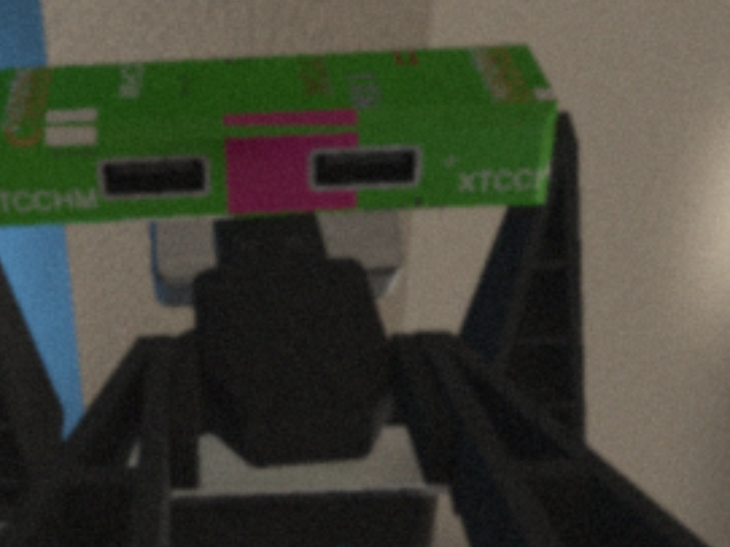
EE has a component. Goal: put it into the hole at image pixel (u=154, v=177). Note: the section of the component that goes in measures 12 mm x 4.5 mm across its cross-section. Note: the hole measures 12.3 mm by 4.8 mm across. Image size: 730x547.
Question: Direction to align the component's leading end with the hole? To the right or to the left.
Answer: left

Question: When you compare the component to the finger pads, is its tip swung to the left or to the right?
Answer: left

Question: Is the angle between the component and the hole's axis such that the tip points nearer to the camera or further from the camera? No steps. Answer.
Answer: further

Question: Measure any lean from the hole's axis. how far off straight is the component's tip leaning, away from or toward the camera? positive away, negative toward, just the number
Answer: +3°

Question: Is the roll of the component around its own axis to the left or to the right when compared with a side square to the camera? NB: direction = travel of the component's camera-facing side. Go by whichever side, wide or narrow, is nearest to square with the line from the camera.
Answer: right

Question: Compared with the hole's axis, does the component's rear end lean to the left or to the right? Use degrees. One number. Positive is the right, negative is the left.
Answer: 4

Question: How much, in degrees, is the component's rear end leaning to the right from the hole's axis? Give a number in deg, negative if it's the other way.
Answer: 4

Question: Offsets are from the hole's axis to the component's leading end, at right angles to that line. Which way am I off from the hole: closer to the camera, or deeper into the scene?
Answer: Deeper into the scene.

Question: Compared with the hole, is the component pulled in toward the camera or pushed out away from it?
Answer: Pushed out

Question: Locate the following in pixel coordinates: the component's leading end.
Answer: (264,230)

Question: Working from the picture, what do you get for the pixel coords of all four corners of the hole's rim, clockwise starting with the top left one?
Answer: (101,163), (203,158), (205,191), (105,195)

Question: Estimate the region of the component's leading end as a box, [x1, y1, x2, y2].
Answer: [211, 210, 316, 250]

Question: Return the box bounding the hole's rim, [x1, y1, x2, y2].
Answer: [101, 158, 205, 195]

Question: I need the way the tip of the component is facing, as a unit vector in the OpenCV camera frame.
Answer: [-0.06, -0.44, 0.90]

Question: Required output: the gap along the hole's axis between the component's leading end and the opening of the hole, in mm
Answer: 9.2 mm

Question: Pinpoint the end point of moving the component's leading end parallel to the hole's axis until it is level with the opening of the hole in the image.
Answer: (260,184)
